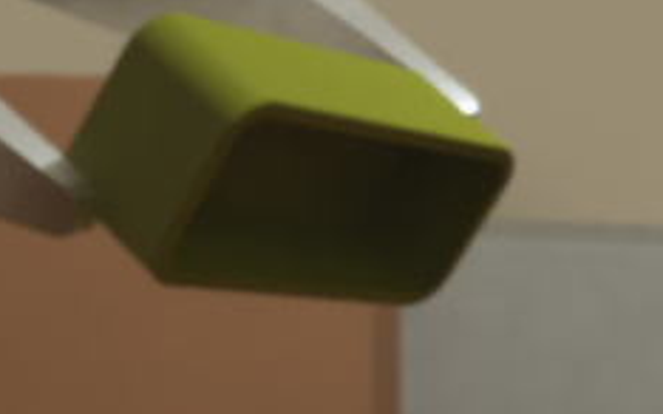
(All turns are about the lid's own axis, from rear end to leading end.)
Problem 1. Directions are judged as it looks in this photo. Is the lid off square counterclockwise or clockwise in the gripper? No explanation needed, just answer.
Clockwise
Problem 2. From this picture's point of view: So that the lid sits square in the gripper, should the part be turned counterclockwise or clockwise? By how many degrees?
19° counterclockwise
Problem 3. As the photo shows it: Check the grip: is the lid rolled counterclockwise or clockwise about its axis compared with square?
Clockwise
